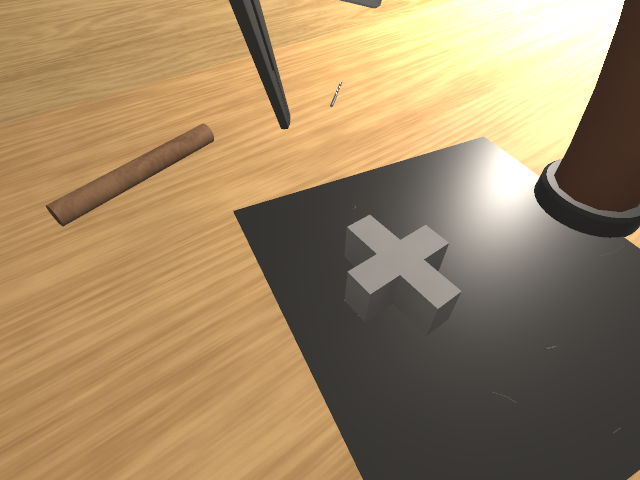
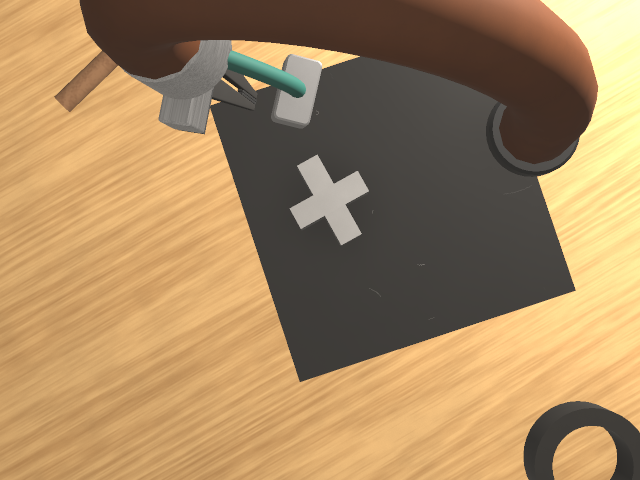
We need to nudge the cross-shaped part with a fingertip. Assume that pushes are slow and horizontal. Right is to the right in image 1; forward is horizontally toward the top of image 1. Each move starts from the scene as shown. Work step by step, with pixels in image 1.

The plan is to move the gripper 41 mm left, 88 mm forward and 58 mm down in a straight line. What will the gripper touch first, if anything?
Path of the gripper's tip: (286, 124) to (252, 130)
Height above the table: 90 mm to 32 mm
Nothing is in the way.
Answer: Nothing

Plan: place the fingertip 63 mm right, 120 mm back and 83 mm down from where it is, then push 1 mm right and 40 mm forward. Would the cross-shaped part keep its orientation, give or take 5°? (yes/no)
Center of mass: (396, 271)
Path: (378, 336) to (374, 286)
Looking along the push, its line passes 15 mm left of the center of mass.
Pushing on the left turns it clockwise.
Answer: no

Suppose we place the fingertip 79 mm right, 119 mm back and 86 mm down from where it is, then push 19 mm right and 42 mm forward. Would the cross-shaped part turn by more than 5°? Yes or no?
Center of mass: (396, 271)
Path: (402, 336) to (420, 284)
Looking along the push, its line passes 18 mm right of the center of mass.
Pushing on the right turns it counterclockwise.
Answer: Yes

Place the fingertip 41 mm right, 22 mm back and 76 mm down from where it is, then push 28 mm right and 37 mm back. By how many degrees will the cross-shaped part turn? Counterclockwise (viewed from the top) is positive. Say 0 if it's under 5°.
Center of mass: (396, 271)
Path: (340, 223) to (379, 258)
Looking along the push, its line passes 1 mm left of the center of mass.
That leaves almost no lever to turn it.
Answer: 0

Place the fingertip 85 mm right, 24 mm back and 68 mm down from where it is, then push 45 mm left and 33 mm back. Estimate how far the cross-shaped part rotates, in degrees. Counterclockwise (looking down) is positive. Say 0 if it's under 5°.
Center of mass: (396, 271)
Path: (395, 218) to (341, 249)
Looking along the push, its line passes 37 mm right of the center of mass.
Pushing on the right turns it counterclockwise.
Answer: 42

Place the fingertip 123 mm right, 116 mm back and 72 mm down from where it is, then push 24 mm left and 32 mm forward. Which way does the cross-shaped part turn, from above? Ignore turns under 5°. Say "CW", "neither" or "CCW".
Center of mass: (396, 271)
Path: (473, 322) to (427, 282)
Looking along the push, its line passes 10 mm right of the center of mass.
Pushing on the right turns it counterclockwise.
Answer: CCW
